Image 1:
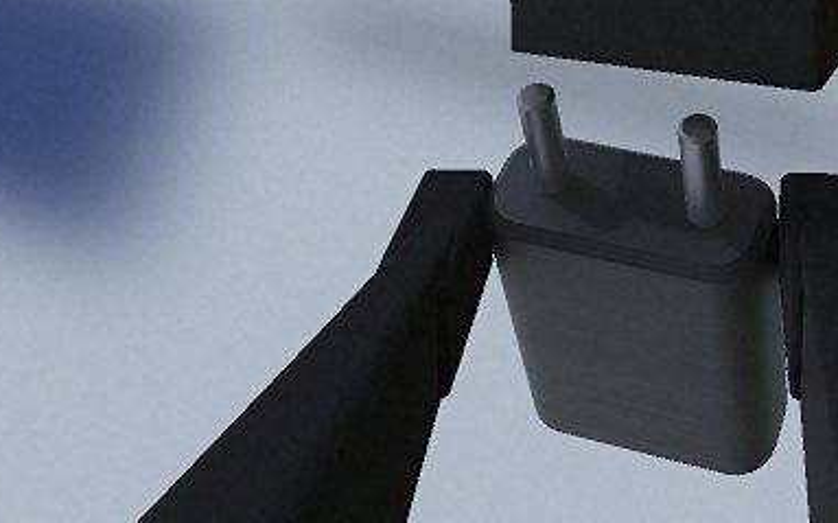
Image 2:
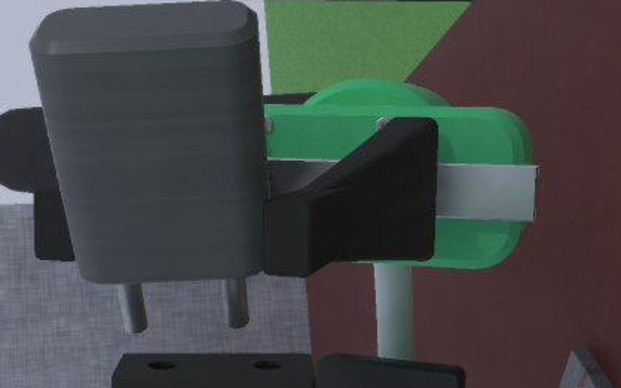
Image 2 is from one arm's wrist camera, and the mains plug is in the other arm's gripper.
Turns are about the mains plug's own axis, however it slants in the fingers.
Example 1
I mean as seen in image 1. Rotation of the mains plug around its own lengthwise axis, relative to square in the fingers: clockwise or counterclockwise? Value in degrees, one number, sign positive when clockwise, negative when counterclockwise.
17
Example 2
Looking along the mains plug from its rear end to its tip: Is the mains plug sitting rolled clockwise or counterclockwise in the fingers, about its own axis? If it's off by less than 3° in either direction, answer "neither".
counterclockwise
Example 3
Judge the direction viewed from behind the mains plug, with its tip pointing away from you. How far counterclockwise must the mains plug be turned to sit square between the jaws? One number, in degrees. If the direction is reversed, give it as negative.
-17
